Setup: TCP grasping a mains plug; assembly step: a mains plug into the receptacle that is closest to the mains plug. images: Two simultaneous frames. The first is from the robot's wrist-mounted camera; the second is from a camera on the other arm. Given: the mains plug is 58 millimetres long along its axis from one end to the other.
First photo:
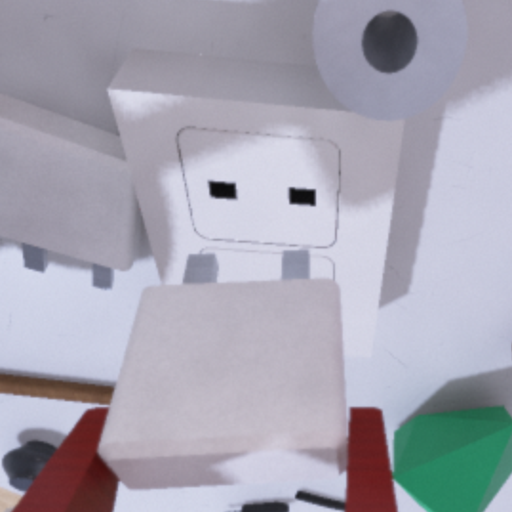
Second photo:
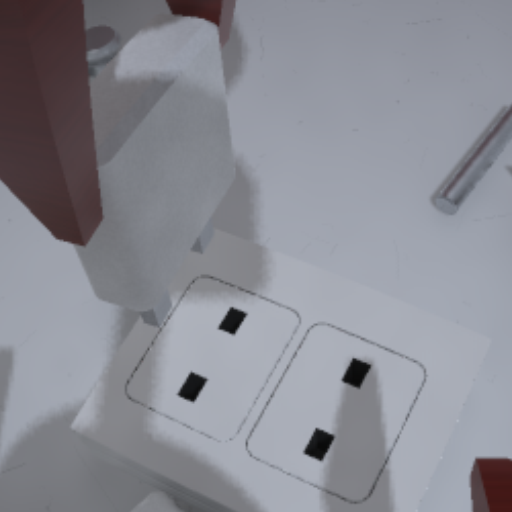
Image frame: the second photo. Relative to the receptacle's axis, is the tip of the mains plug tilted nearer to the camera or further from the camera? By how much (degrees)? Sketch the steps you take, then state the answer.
Tip at [180, 278]
50 mm back along its center line: [137, 109]
If it were straight, that would be at [130, 121]
The difference has a component of 10.1 px further from the camera
At about 3.61 px/mm, that's 10.1 / 3.61 = 2.8 mm
Its tail end leans asin(2.8 / 50) = 3° that way, so its tip points nearer to the camera
So: 3° nearer
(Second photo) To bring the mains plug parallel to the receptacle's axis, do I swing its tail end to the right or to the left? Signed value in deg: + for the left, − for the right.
+2
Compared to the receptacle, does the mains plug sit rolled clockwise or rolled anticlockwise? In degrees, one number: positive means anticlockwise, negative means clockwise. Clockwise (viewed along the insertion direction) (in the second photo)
+5
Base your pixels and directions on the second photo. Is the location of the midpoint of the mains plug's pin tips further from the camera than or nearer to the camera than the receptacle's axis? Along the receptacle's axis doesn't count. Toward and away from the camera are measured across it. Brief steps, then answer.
The second photo: tip at [180, 278], receptacle at [212, 353]
The first photo: tip at [250, 257], receptacle at [262, 193]
Let g be the gap along the axis, d the offset away from the second photo's camera, and s the offset to the right in the second photo
s ≈ -1.9 mm
In the second photo it looks 18.8 mm out along the axis: 0.49 g + 0.87 d + 0.01 s = 18.8
In the first photo it looks 14.7 mm out along the axis: 0.56 g - 0.71 d + 0.42 s = 14.7
Solving: g = 32.1 mm, d = 3.5 mm
So: further
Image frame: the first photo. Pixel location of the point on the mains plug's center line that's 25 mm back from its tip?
[242, 332]
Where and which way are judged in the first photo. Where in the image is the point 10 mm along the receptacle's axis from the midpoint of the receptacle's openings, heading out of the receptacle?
[258, 215]
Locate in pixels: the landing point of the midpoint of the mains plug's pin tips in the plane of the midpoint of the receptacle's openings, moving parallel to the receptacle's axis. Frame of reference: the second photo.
[202, 344]
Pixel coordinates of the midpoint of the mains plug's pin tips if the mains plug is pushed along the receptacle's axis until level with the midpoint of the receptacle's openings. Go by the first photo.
[265, 181]
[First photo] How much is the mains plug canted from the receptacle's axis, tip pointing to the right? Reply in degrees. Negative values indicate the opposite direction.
-3
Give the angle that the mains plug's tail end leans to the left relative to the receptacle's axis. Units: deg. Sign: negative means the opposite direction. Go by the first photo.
-3
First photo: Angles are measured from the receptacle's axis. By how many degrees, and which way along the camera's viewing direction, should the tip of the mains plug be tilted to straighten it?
2° toward the camera
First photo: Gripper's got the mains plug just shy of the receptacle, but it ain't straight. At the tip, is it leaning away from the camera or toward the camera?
Away
